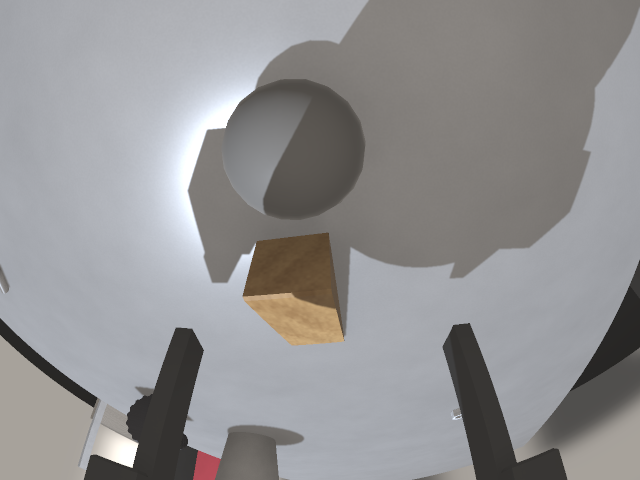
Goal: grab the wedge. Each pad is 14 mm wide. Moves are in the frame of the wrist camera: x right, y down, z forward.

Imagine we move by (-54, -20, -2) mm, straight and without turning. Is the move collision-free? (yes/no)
no

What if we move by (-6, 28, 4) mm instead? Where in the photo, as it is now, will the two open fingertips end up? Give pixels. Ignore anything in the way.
(195, 398) and (421, 399)
